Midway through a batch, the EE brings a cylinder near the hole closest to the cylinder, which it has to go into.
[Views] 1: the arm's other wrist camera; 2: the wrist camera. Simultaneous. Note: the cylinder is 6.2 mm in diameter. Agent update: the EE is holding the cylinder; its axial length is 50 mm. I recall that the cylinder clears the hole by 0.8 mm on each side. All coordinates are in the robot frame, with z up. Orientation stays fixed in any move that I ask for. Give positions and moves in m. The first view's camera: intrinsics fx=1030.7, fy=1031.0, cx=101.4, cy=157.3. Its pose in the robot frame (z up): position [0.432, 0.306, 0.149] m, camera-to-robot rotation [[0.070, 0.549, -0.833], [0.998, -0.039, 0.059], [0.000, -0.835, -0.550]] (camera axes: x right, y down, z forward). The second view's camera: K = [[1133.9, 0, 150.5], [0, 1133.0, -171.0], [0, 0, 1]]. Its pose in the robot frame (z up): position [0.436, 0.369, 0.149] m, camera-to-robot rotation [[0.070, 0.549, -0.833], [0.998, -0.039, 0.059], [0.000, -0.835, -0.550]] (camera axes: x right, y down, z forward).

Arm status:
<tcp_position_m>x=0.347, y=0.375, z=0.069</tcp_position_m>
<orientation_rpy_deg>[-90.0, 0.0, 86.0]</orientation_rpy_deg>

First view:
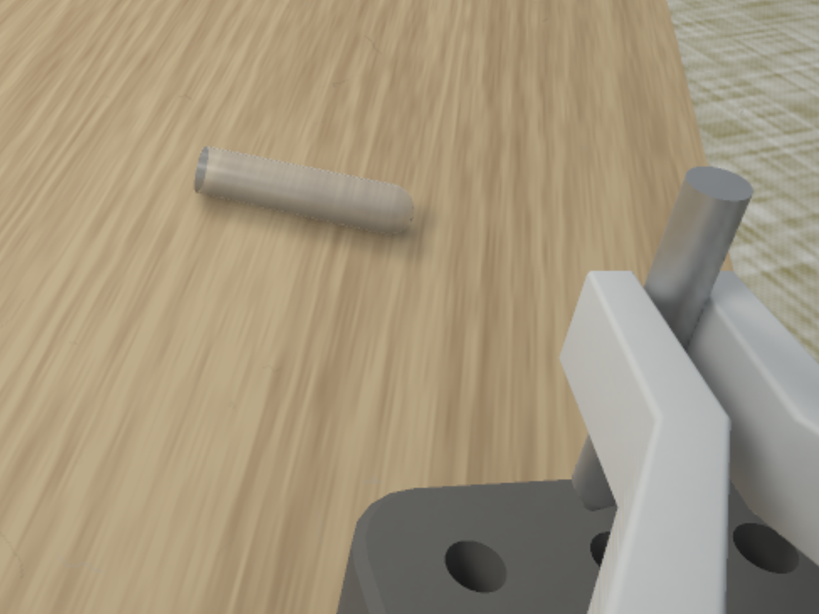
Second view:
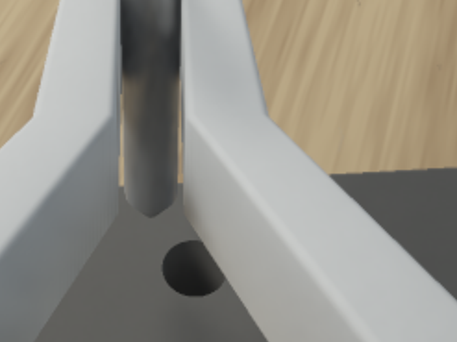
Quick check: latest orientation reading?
[-90.0, 0.0, 86.0]

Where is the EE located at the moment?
x=0.347, y=0.375, z=0.069

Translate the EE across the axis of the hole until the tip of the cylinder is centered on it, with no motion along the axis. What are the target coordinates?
x=0.350, y=0.380, z=0.069

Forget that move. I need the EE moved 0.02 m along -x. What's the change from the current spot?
x=-0.020, y=0.000, z=0.000
